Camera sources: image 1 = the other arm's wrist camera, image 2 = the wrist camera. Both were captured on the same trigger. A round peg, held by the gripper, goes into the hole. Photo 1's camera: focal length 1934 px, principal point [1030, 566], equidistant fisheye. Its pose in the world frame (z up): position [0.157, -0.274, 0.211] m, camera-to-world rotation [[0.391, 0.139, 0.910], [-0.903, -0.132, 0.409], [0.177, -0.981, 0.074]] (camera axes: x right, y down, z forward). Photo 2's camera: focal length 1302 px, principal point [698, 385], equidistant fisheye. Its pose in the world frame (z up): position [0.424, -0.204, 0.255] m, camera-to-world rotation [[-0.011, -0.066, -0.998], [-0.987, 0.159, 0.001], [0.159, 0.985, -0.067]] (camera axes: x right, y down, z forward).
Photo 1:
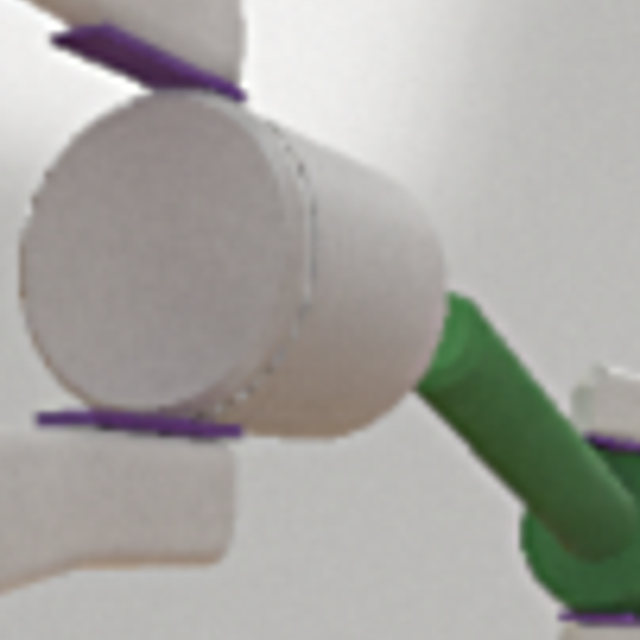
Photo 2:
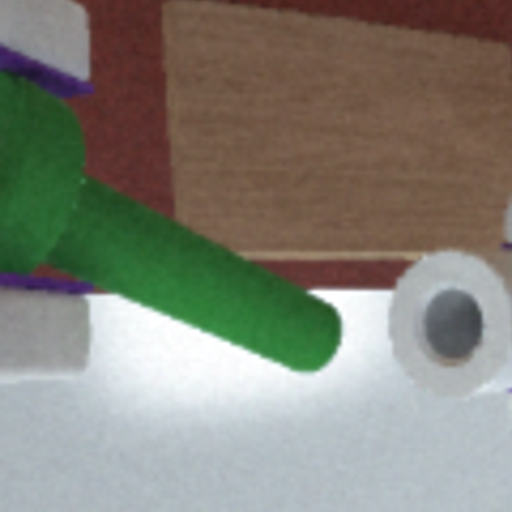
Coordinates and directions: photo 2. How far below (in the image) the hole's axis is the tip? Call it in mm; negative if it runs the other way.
0
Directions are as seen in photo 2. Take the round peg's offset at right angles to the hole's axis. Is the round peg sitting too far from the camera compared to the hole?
Yes
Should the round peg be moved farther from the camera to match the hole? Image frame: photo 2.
No
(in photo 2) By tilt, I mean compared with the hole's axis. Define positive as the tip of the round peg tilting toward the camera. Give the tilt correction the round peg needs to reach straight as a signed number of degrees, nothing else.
3
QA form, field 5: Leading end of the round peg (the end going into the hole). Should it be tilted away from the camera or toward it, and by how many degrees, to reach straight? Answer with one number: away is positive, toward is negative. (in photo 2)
-3°
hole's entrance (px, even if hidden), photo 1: [318, 299]
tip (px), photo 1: [433, 334]
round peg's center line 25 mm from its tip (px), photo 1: [526, 442]
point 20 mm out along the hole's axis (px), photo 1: [421, 328]
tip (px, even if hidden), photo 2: [316, 338]
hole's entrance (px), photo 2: [449, 324]
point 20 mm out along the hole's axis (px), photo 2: [364, 332]
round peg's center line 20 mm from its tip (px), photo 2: [210, 288]
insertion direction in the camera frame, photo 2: [0.34, -0.09, 0.94]
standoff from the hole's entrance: 27 mm
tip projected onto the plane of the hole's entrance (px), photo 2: [437, 326]
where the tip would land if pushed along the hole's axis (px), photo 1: [296, 296]
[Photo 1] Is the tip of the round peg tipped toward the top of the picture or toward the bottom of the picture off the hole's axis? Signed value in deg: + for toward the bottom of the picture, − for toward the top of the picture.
-17
